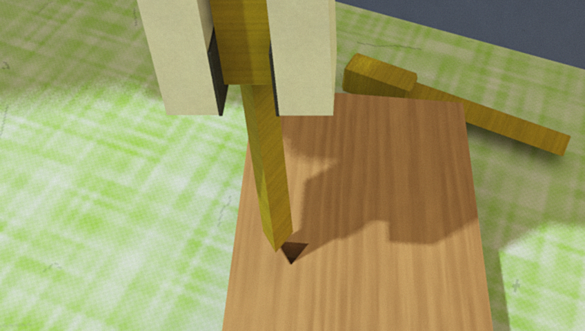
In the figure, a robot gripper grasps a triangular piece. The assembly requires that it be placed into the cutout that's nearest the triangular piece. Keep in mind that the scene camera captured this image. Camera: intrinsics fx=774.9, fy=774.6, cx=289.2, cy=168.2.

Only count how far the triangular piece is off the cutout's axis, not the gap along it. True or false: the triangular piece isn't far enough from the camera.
True
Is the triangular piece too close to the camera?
Yes.
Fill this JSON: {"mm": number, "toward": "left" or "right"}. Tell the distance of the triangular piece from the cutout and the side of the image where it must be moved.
{"mm": 4, "toward": "right"}
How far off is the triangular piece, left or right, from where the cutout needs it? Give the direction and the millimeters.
4 mm left
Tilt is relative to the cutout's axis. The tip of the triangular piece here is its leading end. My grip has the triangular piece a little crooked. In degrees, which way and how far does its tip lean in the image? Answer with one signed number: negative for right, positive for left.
-7°
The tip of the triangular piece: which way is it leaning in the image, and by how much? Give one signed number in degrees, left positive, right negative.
-7°
